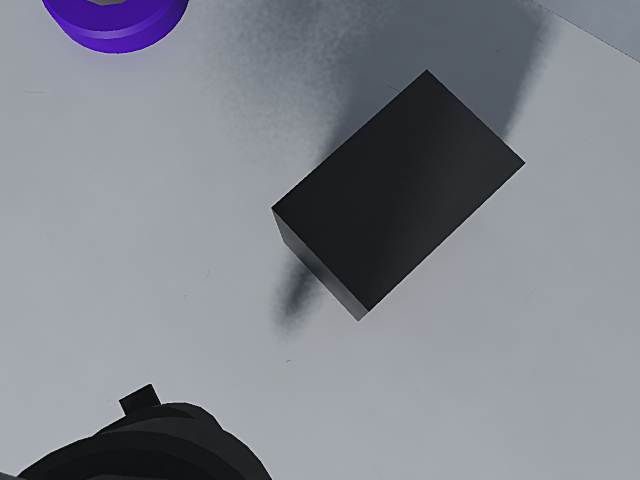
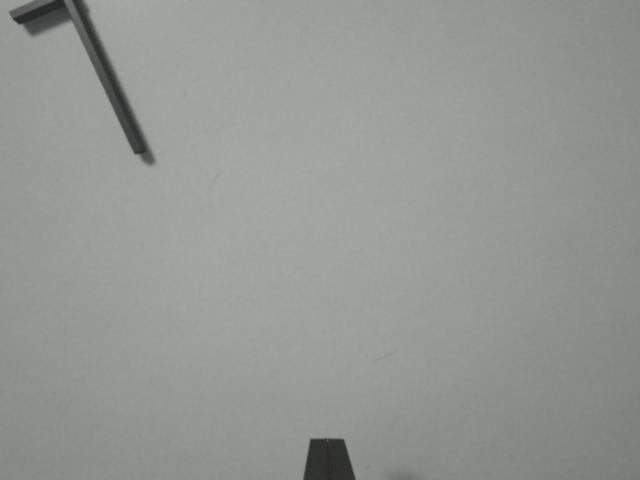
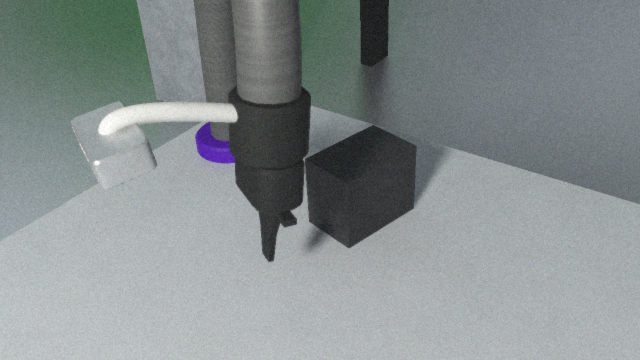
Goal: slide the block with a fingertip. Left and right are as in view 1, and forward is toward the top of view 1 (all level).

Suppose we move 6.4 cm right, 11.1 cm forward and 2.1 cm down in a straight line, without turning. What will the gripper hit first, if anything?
The block
